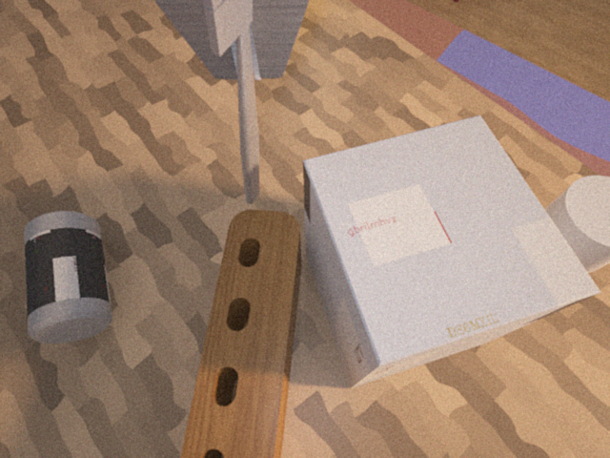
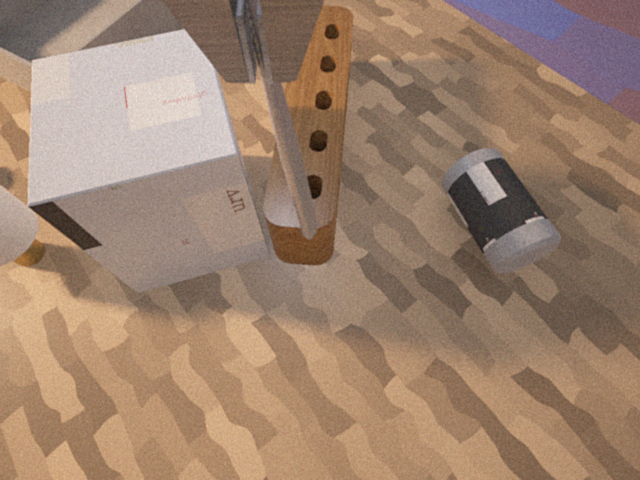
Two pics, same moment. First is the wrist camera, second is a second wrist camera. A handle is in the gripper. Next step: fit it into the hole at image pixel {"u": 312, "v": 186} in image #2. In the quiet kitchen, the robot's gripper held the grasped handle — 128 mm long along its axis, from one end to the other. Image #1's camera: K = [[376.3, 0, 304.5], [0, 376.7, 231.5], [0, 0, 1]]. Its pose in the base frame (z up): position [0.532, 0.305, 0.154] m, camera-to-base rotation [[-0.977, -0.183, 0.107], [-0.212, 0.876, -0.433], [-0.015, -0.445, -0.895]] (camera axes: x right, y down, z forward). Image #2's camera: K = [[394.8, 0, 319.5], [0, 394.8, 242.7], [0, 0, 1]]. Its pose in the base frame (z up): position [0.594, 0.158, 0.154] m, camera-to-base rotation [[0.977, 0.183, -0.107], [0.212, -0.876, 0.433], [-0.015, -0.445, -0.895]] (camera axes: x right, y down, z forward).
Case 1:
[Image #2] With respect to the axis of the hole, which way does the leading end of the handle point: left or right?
right
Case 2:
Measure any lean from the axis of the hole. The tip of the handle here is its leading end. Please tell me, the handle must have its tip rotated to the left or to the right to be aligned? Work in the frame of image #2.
To the left.
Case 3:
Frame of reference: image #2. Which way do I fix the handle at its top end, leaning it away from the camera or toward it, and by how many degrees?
Toward the camera, 8°
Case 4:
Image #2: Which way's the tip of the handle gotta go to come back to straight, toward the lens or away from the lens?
Away
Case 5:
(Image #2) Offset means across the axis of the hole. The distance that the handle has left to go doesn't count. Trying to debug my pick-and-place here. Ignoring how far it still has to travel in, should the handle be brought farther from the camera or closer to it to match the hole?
Farther
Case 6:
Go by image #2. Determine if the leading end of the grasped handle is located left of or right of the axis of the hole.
left
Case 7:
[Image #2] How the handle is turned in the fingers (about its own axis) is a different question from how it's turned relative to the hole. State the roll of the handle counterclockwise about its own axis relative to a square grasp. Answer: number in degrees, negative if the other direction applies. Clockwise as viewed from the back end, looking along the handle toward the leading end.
-32
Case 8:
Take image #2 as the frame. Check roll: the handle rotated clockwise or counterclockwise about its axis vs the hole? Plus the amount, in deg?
clockwise, 25°
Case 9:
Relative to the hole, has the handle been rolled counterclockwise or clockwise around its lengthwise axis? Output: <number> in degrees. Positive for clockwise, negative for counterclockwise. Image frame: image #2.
+25
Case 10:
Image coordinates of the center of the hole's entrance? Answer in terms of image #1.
[249, 252]
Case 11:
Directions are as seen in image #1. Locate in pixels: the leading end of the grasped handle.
[252, 199]
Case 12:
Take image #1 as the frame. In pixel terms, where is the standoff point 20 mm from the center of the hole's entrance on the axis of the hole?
[241, 230]
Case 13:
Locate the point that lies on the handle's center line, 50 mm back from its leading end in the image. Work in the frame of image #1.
[248, 134]
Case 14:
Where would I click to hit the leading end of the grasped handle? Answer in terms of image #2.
[311, 234]
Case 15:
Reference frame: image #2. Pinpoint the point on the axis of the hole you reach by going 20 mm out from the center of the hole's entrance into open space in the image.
[311, 156]
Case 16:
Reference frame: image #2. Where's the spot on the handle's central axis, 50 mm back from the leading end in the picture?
[285, 136]
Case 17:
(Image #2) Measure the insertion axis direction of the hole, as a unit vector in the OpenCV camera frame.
[0.01, 0.45, 0.90]
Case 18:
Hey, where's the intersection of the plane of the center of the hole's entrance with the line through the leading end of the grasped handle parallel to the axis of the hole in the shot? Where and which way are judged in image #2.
[311, 236]
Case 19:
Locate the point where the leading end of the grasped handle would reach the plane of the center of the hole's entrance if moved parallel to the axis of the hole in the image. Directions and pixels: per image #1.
[253, 201]
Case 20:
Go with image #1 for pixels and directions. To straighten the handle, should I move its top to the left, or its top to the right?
Top to the left
